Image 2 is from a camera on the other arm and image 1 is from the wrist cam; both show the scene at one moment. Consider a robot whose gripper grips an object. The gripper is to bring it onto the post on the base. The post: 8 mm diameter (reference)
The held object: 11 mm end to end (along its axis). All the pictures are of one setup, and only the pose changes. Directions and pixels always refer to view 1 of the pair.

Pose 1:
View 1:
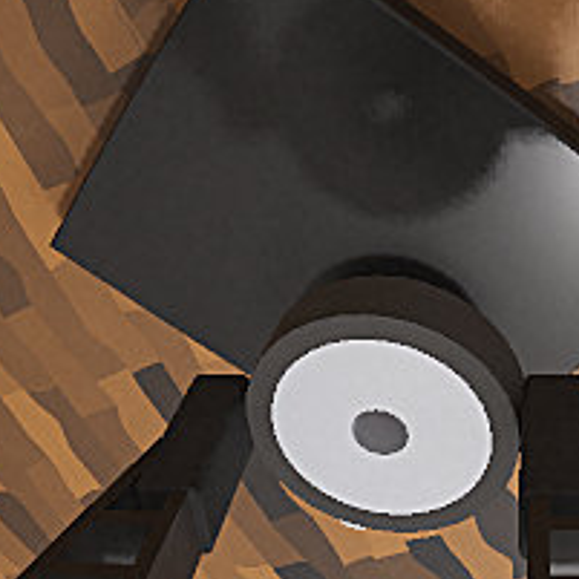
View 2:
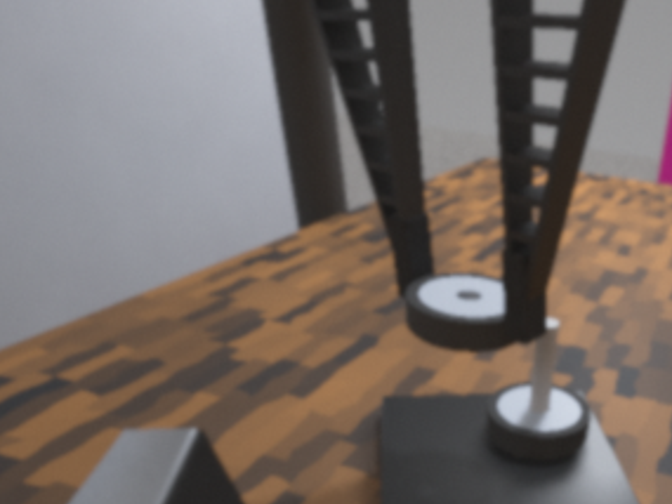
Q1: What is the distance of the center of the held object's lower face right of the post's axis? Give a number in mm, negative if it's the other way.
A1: +1
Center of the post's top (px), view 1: (356,512)
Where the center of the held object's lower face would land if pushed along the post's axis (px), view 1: (398,370)

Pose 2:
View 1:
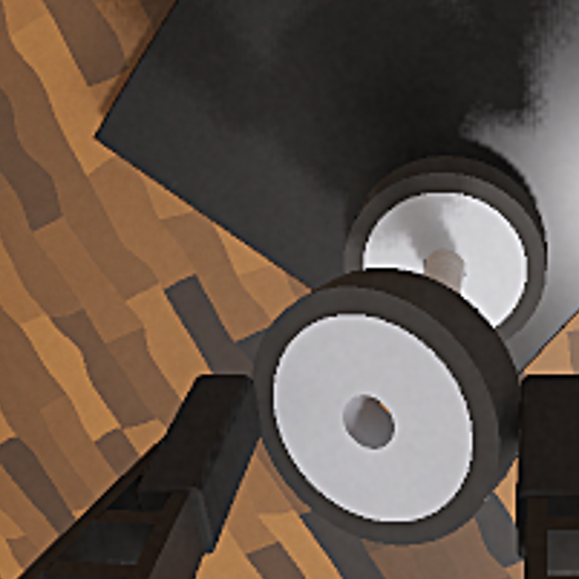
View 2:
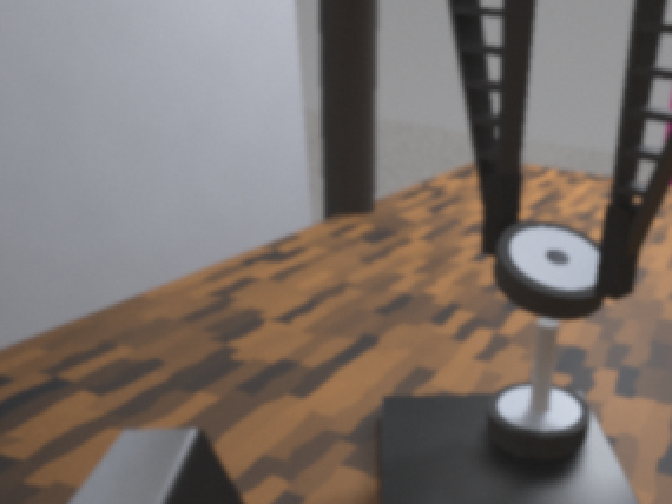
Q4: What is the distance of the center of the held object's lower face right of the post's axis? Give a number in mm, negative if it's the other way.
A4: -2
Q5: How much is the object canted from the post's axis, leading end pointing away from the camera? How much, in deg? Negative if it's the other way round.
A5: +3.3
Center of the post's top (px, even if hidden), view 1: (424,359)
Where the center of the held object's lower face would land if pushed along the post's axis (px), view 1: (414,340)

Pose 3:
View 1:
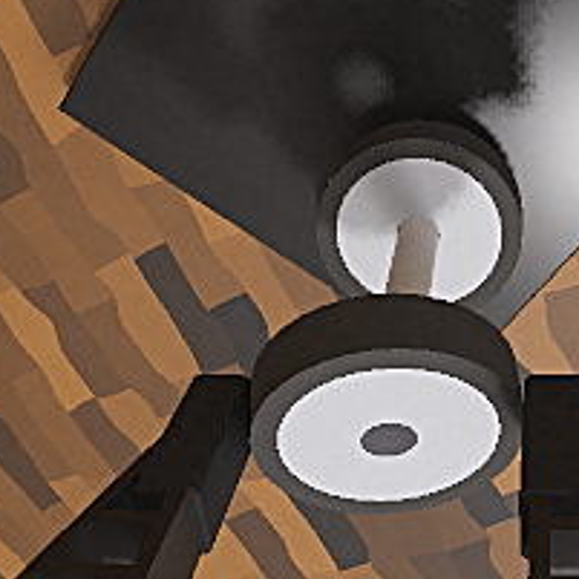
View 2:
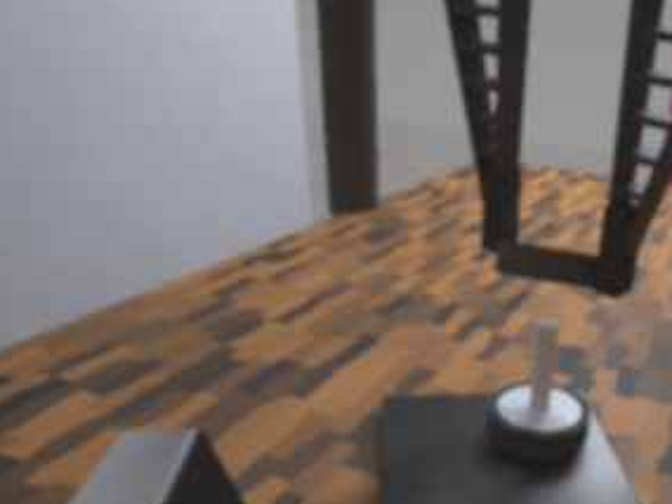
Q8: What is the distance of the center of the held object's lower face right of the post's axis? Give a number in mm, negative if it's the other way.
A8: -1
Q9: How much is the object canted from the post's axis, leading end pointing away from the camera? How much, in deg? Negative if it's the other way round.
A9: -15.1
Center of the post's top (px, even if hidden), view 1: (400,332)
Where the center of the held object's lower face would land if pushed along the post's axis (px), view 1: (395,324)

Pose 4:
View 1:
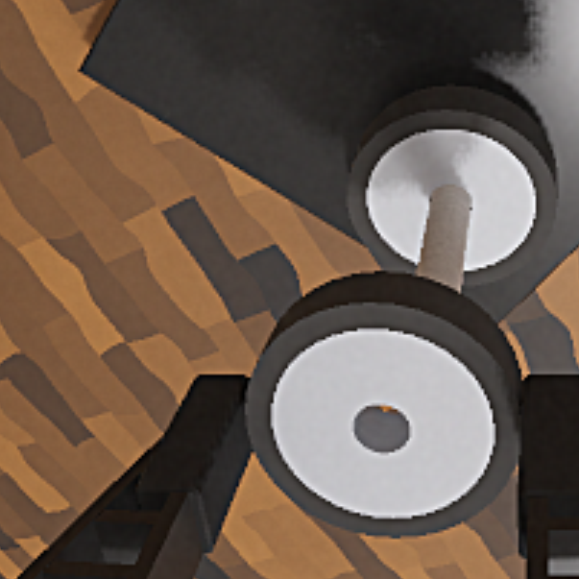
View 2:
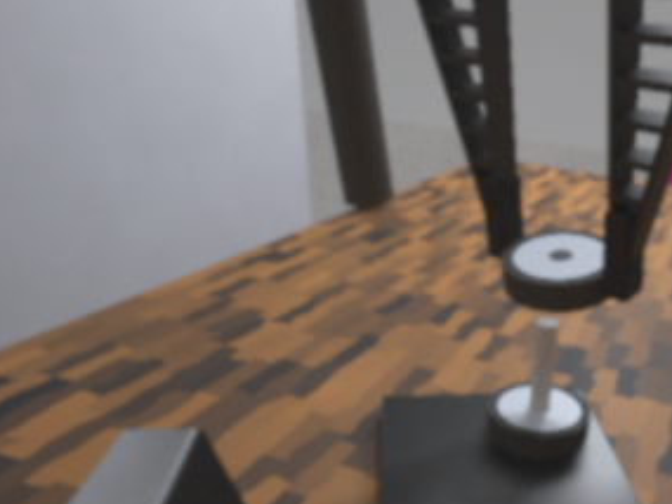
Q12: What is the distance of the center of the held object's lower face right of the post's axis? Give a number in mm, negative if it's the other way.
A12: -5
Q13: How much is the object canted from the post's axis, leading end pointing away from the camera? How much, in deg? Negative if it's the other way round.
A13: +11.4
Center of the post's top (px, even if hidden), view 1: (431,323)
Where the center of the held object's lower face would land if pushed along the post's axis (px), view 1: (404,320)

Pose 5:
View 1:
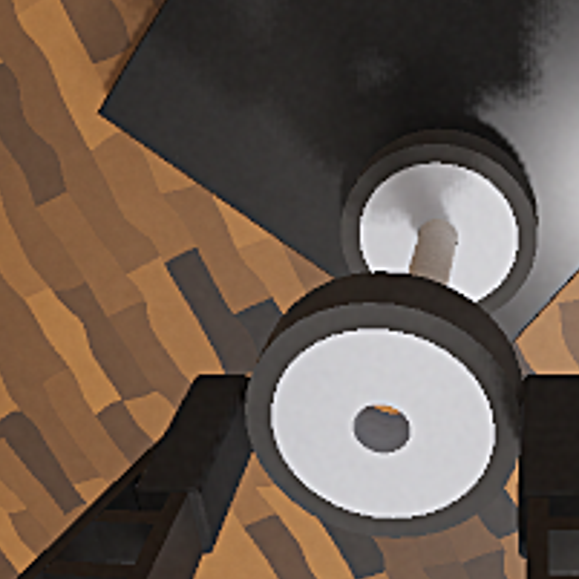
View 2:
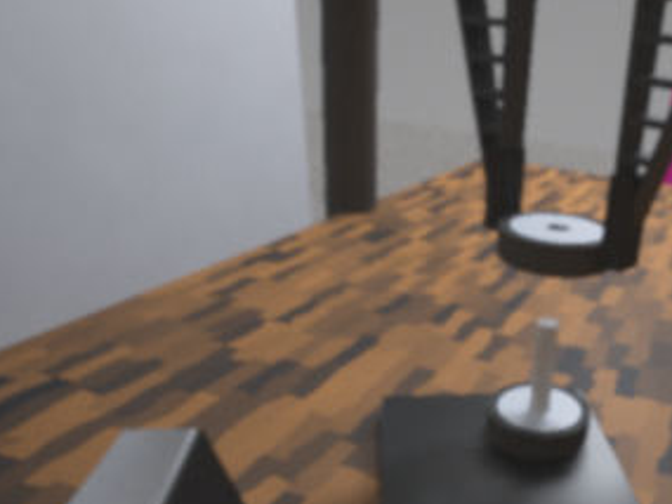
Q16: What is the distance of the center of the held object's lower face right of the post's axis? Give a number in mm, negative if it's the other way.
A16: -1
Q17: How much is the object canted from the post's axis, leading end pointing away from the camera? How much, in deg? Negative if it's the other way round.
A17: 0.0
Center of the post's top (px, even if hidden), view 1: (417,320)
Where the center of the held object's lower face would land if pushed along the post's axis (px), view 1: (411,314)

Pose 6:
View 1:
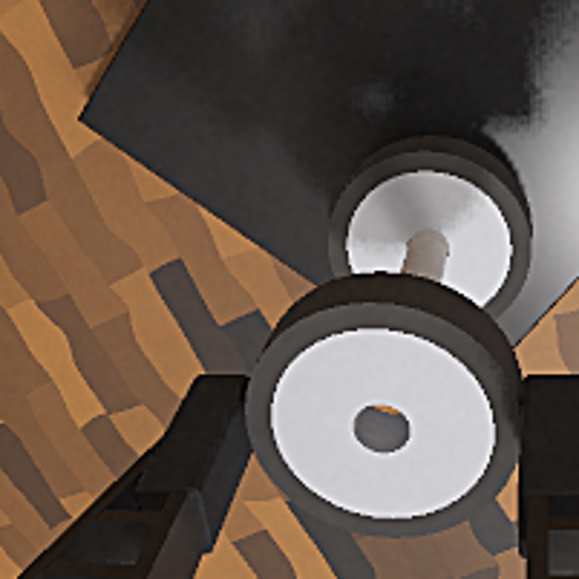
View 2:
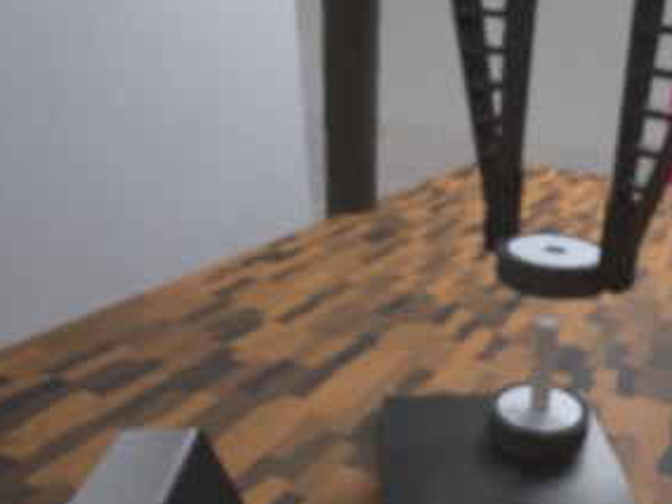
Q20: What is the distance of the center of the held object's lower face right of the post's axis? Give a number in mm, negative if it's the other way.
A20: 0
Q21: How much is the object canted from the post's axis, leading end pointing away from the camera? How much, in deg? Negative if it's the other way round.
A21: 0.0
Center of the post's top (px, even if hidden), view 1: (405,337)
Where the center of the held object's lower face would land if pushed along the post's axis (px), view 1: (405,337)
